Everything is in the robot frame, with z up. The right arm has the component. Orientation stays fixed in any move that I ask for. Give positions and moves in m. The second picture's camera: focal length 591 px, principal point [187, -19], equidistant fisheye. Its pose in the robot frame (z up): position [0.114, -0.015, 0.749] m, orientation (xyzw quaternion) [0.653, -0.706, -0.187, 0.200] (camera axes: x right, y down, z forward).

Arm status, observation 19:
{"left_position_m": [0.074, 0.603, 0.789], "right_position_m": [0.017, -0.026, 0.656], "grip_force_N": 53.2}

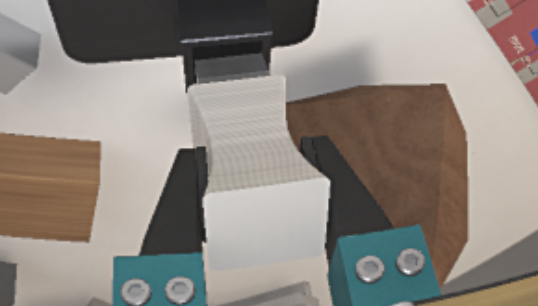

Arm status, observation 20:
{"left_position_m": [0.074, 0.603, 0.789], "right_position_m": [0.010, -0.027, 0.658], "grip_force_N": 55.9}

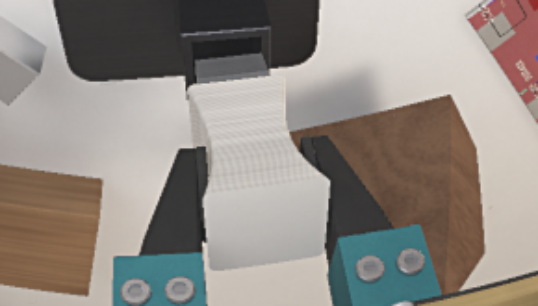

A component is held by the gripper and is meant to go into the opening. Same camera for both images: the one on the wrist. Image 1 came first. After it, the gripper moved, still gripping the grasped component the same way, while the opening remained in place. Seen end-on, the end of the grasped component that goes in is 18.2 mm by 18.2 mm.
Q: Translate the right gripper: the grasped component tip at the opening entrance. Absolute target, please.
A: [0.013, -0.027, 0.655]
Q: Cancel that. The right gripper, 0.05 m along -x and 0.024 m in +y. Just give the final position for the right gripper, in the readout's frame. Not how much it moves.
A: [-0.040, -0.003, 0.658]
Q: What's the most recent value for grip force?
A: 55.9 N
